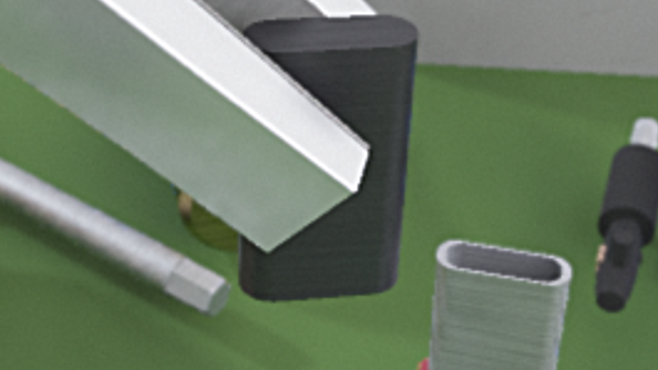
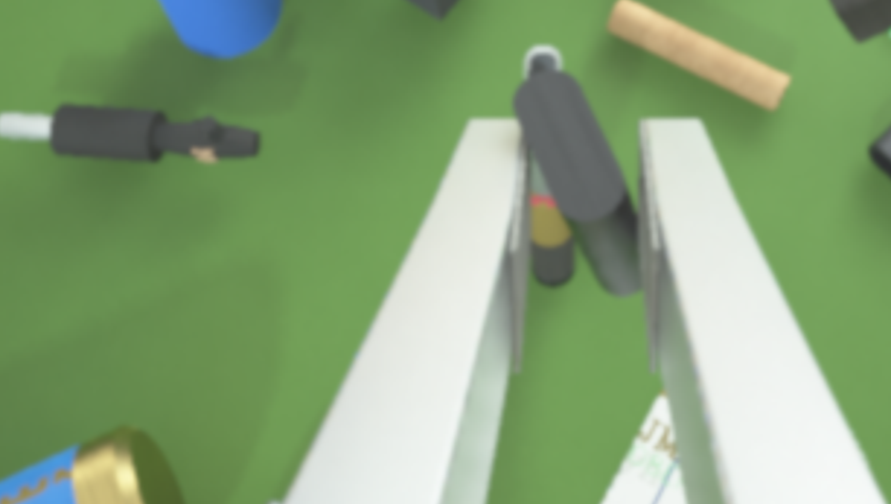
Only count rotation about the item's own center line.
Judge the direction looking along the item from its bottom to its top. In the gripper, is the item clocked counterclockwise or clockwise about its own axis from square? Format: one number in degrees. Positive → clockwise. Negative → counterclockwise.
24
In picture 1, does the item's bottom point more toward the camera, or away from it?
Away
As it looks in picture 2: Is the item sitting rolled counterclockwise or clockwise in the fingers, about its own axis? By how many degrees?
24° counterclockwise
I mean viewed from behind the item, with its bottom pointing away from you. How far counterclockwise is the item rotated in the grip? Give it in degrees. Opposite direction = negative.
24
